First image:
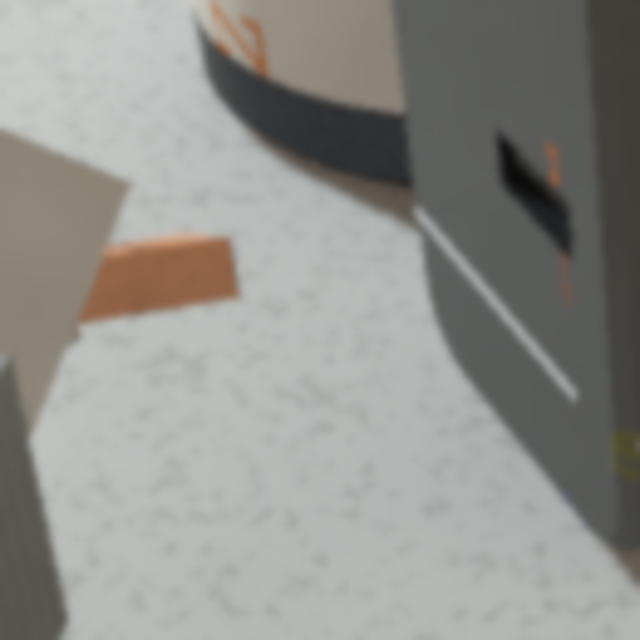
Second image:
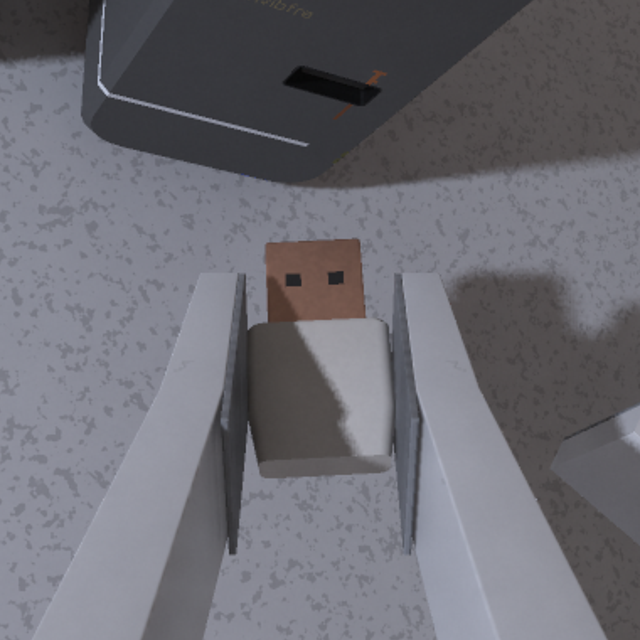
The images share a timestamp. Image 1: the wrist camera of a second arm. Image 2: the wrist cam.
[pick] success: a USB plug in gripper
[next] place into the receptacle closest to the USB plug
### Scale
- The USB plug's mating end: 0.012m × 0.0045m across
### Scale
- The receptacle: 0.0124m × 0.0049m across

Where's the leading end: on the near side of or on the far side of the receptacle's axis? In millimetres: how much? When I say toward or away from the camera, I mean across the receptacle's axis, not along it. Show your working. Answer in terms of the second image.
The second image: leading end at (312, 248), receptacle at (332, 86)
The first image: leading end at (212, 265), receptacle at (534, 193)
Let g be the gap along the axis, d the offset away from the second image's camera, and s the offset to the right in the second image
s ≈ -2.6 mm
In the second image it looks 20.2 mm out along the axis: 0.86 g + 0.51 d + 0.01 s = 20.2
In the first image it looks -2.0 mm across the axis (down is positive): 0.99 d + 0.12 s = -2.0
Solving: g = 24.5 mm, d = -1.7 mm
Answer: Near side, 1.7 mm
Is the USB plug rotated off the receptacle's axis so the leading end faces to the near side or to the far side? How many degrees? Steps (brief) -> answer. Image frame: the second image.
If it were straight, the USB plug would be seen about 67° from end-on
It's seen about 59° from end-on
Its tail end leans 67 - 59 = 8° to the near side, so its leading end points to the far side
Answer: Far side, 8°
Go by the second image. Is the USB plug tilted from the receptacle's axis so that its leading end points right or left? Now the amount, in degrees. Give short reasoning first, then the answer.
Leading end at (312, 248)
20 mm back along its center line: (320, 392)
If it were straight, that would be at (312, 400)
The difference has a component of 8.7 px right
At about 8.25 px/mm, that's 8.7 / 8.25 = 1.1 mm
Its tail end leans asin(1.1 / 20) = 3° that way, so its leading end points left
Answer: Left, 3°
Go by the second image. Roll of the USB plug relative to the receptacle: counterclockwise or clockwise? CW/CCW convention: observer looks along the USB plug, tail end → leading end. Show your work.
Across its leading end, its midline runs from (265, 250) to (359, 246)
Matched to the receptacle, that would run from (270, 239) to (353, 258)
So it's rolled about 28° counterclockwise
Answer: Counterclockwise
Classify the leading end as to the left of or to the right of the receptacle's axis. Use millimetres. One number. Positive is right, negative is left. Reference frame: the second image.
-2.6
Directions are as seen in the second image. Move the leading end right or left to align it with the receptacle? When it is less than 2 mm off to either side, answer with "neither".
Right
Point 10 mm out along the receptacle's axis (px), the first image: (413, 231)
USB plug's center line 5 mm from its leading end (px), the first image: (145, 275)
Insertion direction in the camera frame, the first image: [0.85, -0.33, 0.41]
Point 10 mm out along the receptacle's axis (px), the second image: (332, 152)
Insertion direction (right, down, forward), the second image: [0.00, -0.95, 0.31]
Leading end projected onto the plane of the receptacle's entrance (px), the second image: (312, 80)
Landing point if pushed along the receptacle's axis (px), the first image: (516, 172)
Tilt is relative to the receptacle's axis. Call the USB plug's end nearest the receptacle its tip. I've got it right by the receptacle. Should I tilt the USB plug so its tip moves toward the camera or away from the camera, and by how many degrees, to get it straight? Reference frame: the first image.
Tip toward the camera, 4°
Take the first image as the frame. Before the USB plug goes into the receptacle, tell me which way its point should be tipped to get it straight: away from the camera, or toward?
Toward
